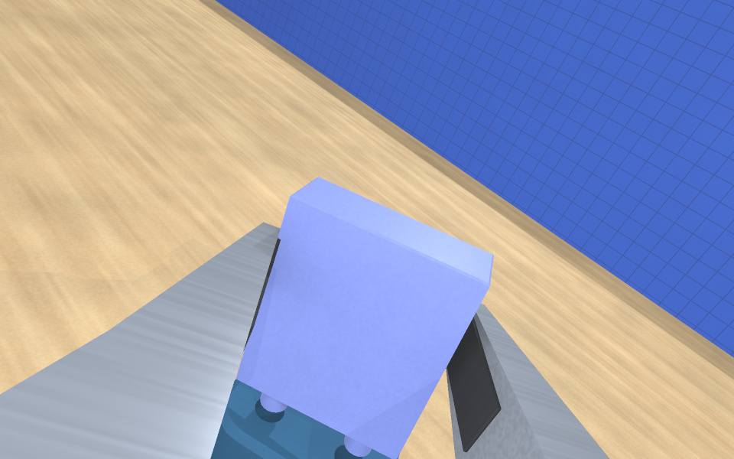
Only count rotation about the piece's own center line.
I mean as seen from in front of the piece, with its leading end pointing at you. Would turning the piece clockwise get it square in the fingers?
yes
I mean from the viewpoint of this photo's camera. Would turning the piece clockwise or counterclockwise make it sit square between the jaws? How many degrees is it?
counterclockwise, 18°
